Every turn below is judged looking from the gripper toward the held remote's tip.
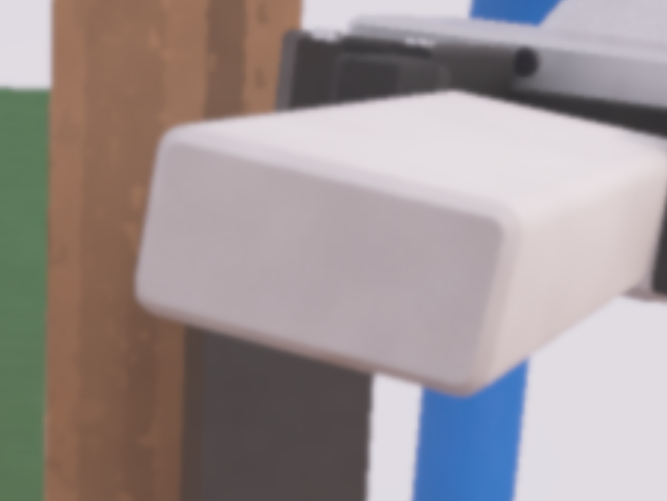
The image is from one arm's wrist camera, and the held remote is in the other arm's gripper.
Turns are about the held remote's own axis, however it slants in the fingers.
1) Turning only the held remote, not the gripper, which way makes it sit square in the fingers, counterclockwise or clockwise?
clockwise
